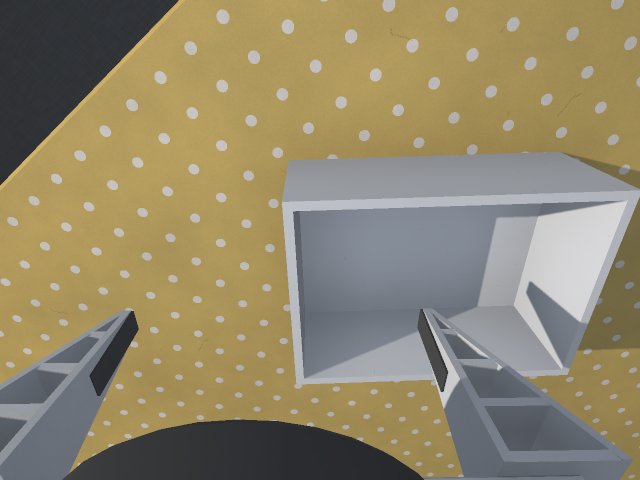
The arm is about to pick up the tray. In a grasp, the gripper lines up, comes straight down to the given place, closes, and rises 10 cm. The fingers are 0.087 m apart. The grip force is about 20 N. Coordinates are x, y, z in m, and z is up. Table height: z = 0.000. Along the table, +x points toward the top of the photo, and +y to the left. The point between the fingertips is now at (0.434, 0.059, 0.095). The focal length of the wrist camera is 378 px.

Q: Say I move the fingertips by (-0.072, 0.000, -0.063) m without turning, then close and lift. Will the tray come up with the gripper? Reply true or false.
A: false
